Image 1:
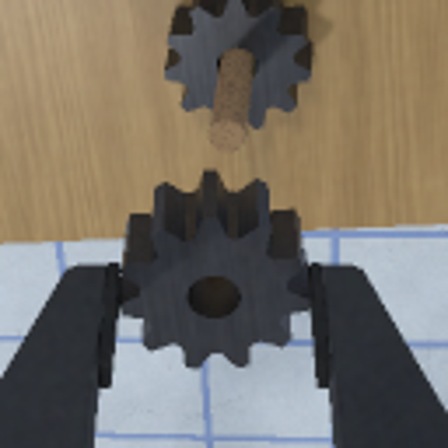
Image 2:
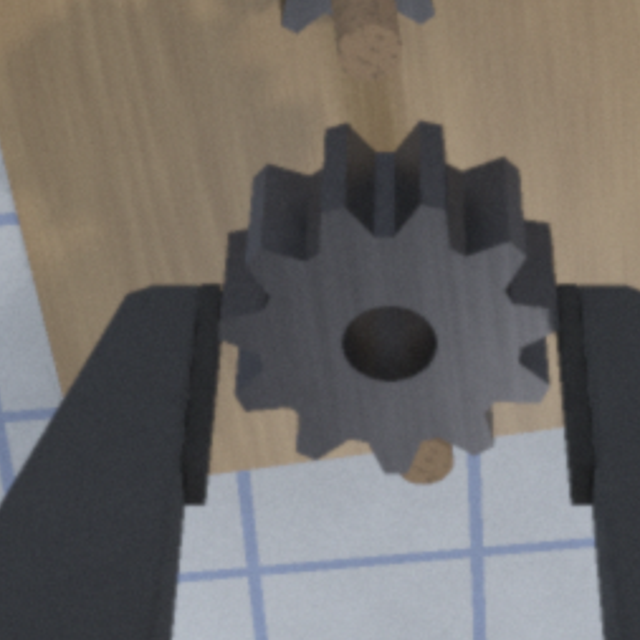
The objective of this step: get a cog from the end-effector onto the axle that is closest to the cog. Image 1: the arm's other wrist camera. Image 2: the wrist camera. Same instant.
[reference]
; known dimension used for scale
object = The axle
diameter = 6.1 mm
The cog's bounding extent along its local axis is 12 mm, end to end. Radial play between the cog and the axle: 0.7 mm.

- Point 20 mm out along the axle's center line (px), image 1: [217, 204]
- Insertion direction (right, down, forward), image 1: [0.08, -0.59, 0.81]
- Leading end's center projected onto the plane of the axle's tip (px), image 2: [364, 56]
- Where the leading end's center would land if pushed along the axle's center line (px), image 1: [230, 135]
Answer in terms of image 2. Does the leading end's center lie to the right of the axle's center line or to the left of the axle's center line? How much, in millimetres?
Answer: 0.5 mm left
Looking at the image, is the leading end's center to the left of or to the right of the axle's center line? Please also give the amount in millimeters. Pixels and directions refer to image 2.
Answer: 0.5 mm left
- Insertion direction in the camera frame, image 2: [-0.08, -0.59, 0.81]
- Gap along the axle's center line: 31.5 mm
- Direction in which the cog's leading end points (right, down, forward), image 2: [0.00, -0.59, 0.81]
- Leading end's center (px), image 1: [214, 247]
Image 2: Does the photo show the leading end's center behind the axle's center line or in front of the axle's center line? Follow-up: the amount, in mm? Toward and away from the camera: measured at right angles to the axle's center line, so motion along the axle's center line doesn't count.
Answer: 0.2 mm behind
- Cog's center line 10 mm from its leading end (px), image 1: [214, 289]
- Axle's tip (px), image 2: [369, 53]
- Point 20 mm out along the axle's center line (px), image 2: [385, 174]
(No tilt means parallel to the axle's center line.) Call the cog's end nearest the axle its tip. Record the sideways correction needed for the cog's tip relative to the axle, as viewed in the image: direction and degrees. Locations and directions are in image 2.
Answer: Left, 4°
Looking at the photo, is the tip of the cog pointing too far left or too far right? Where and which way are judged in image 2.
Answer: It's pointing too far right.
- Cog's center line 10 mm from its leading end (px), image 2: [389, 330]
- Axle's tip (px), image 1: [227, 136]
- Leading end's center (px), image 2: [390, 255]
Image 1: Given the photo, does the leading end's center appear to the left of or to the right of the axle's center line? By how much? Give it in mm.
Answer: 0.5 mm right
